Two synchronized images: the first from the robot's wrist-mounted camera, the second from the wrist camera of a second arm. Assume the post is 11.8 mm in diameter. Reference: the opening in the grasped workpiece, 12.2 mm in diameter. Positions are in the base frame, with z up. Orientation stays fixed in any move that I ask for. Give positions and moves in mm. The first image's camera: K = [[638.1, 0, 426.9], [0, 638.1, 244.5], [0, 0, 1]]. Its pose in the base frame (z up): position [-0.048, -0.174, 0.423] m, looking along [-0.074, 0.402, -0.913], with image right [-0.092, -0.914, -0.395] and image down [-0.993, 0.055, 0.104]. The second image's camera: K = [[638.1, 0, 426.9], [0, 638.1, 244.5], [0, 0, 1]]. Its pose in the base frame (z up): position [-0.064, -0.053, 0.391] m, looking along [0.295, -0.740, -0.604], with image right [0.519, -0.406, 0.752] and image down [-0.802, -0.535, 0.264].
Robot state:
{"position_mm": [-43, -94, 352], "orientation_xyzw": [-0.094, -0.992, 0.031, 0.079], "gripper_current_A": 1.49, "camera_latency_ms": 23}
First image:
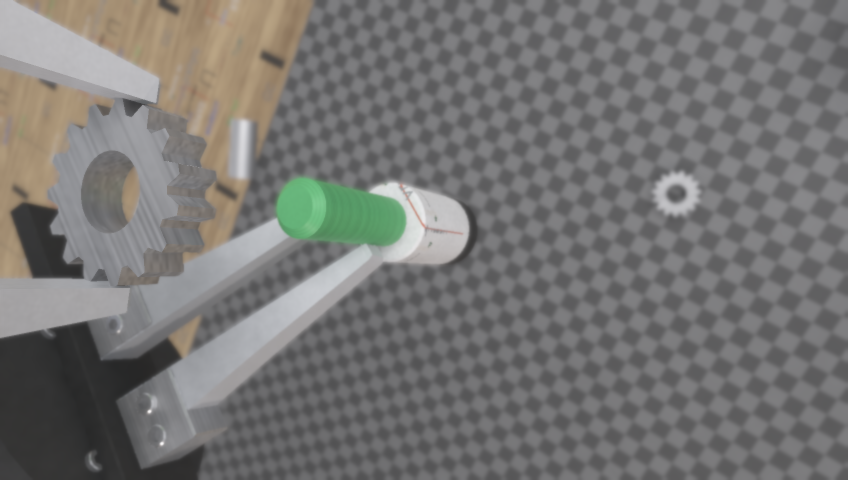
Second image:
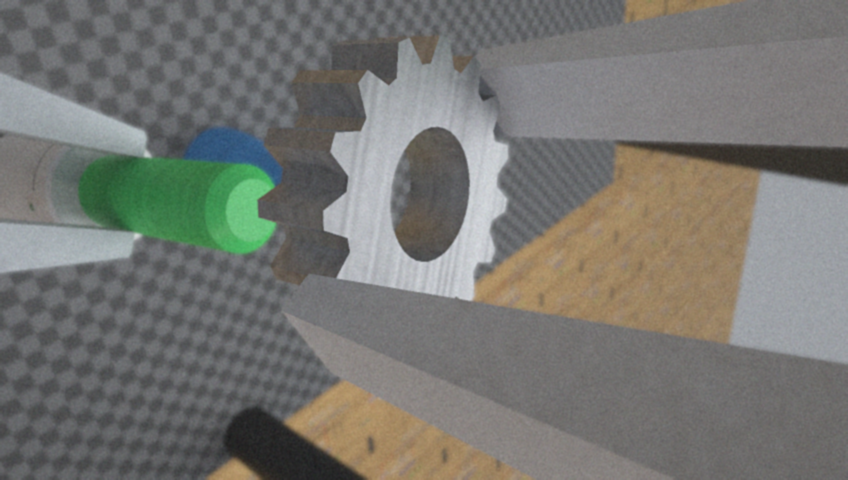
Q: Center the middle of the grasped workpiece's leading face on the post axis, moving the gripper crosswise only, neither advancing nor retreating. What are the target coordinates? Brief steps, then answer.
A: Now at [-43, -94, 352]
Move by [0, -8, 0]
x: -43 + 0 = -43
y: -94 - 8 = -102
z: 352 + 0 = 352
Final answer: [-43, -102, 352]
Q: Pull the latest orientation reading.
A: [-0.094, -0.992, 0.031, 0.079]
